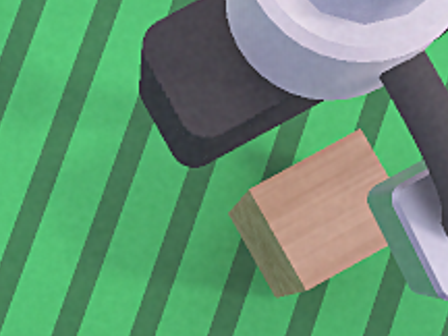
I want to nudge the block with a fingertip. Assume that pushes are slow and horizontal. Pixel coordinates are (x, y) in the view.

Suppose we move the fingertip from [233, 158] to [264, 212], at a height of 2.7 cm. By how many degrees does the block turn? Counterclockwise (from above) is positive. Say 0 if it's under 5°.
9
